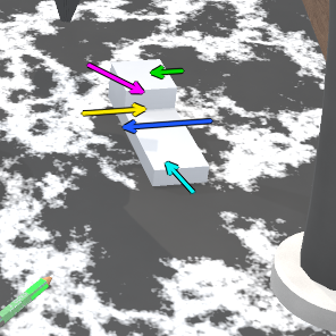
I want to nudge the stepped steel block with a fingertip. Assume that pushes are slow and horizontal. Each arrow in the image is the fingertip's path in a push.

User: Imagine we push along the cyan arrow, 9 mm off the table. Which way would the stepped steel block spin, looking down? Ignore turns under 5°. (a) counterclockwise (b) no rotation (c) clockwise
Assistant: b
